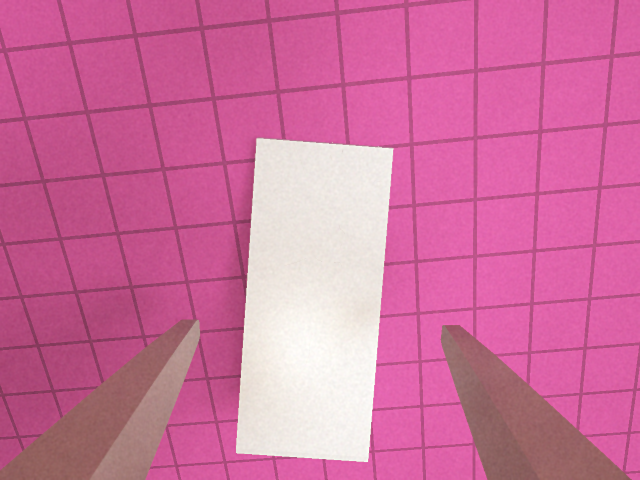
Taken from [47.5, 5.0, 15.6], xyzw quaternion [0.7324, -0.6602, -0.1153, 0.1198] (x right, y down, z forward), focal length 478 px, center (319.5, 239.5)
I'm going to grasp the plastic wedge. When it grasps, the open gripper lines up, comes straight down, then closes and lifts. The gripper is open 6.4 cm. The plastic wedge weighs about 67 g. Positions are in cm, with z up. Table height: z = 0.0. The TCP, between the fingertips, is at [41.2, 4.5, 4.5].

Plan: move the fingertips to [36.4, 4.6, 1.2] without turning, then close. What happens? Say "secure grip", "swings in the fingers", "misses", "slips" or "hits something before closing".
secure grip

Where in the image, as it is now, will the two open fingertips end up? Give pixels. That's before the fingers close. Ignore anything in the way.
[217, 396] and [393, 400]
